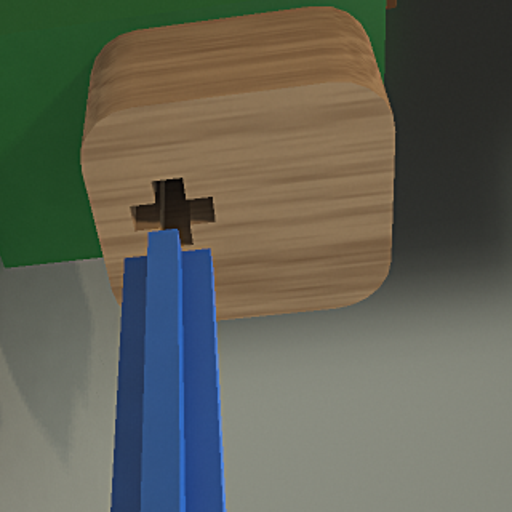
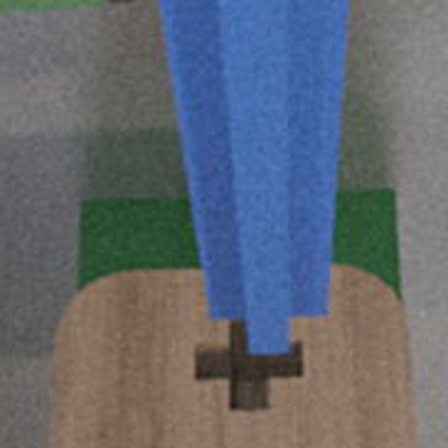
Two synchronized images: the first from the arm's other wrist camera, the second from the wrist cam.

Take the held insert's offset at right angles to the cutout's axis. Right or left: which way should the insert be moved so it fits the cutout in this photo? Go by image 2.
left

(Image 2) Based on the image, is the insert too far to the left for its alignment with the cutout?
No

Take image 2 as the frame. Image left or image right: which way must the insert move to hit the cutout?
Image left
